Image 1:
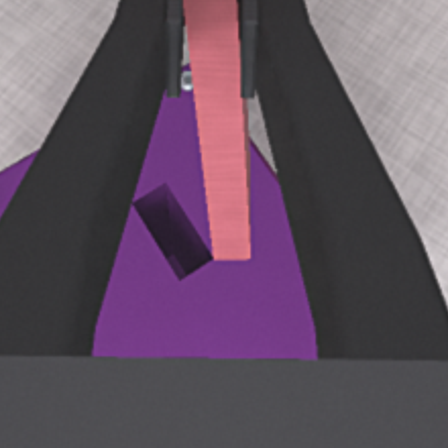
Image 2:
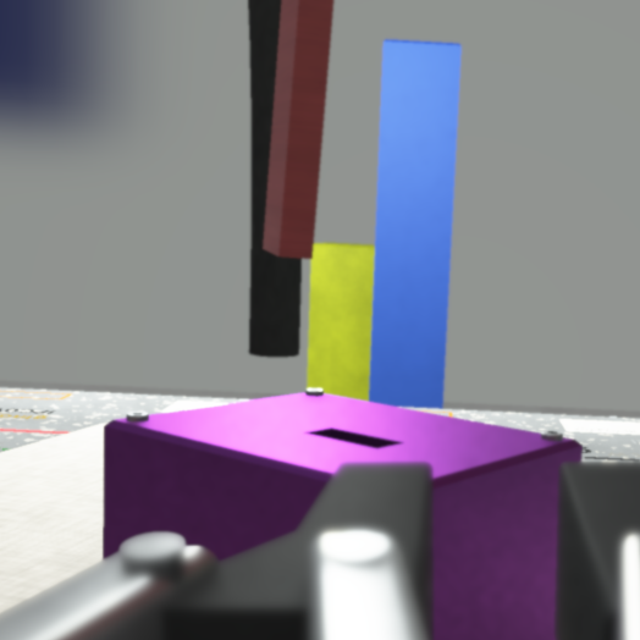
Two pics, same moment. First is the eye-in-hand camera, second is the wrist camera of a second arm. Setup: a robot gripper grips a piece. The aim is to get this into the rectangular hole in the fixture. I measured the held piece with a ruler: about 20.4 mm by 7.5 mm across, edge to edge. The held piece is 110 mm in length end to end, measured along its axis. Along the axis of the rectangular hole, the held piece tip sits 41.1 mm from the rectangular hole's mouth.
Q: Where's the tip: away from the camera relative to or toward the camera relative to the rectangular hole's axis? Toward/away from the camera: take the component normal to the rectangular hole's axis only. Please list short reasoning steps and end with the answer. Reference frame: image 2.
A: Image 2: tip at (286, 253), rectangular hole at (353, 437)
Image 1: tip at (232, 211), rectangular hole at (172, 230)
Let g be the gap along the axis, d the offset away from image 2's camera, and s the offset to the right in image 2
s ≈ -16.6 mm
In image 2 it looks 41.6 mm out along the axis: 0.98 g + 0.2 d + 0.01 s = 41.6
In image 1 it looks 2.2 mm out along the axis: 0.34 g - 0.87 d + 0.34 s = 2.2
Solving: g = 41.2 mm, d = 7.1 mm
Final answer: Away

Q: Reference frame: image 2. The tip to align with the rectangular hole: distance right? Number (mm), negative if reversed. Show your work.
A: Tip at (286, 253), rectangular hole at (353, 437)
Gap along the axis ≈ 41.1 mm
Pushed straight in, it lands at (281, 429)
Its miss has a component of 72.0 px left
Scale that way ≈ 4.34 px/mm
Offset = 72.0 / 4.34 = 16.6 mm
Final answer: 16.6

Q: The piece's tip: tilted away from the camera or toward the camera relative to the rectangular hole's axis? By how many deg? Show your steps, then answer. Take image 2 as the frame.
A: If it were straight, the piece would be seen about 89° from end-on
It's seen about 86° from end-on
Its rear end leans 89 - 86 = 3° toward the camera, so its tip points away from the camera
Final answer: Away, 3 deg

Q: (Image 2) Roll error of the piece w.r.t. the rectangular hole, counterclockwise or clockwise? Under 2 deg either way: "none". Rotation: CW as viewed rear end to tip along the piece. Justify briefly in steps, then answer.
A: Across its tip, its midline runs from (270, 252) to (302, 255)
Matched to the rectangular hole, that would run from (274, 253) to (298, 254)
So it's rolled about 34° clockwise
Final answer: Clockwise

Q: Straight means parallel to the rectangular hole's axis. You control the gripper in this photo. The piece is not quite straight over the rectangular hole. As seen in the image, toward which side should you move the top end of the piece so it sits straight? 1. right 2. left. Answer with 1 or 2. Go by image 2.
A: 2

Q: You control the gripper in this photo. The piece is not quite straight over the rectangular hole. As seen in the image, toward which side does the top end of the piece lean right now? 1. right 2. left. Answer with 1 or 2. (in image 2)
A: 1
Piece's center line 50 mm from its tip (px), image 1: (223, 89)
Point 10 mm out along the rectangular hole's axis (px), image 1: (170, 215)
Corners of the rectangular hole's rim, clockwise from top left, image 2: (302, 432), (331, 427), (405, 442), (377, 448)
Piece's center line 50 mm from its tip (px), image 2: (304, 27)
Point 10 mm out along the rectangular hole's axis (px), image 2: (354, 394)
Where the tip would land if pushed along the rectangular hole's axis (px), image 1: (231, 275)
